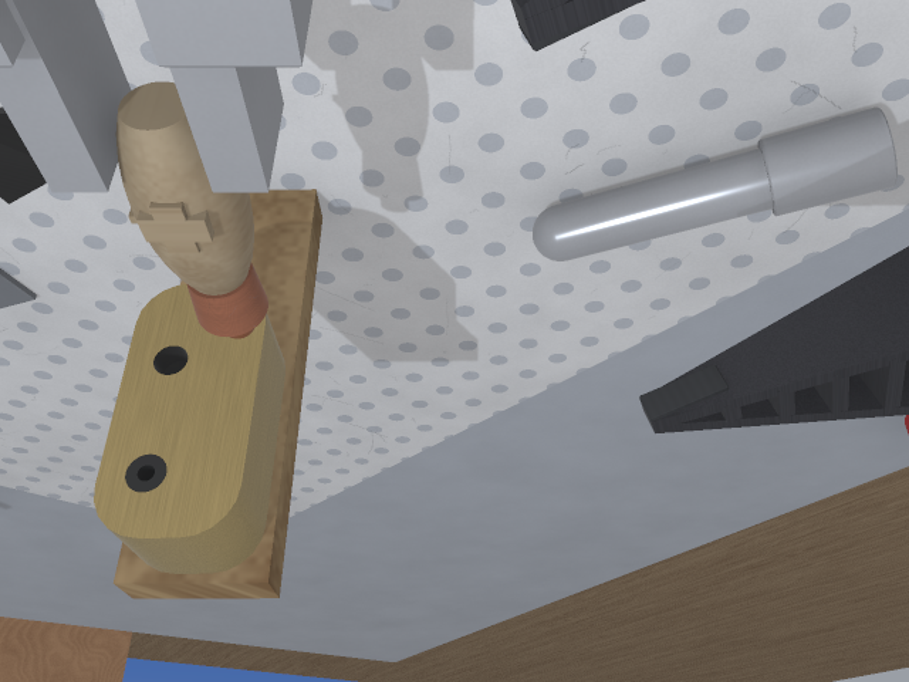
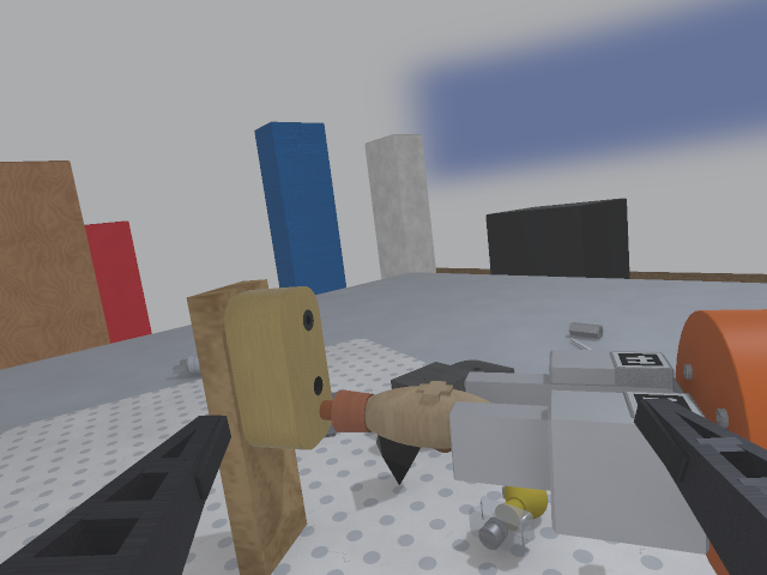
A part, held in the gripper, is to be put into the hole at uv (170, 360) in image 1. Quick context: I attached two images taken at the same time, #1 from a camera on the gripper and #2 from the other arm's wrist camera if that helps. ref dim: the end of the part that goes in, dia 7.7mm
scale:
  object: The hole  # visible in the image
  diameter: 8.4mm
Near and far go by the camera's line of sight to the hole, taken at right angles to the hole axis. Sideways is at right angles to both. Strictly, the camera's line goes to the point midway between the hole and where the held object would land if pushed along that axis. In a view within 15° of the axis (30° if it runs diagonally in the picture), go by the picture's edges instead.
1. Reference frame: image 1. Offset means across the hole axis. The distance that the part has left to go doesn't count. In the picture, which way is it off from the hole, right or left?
right
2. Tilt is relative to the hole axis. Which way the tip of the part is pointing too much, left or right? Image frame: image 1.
It points too much to the left.
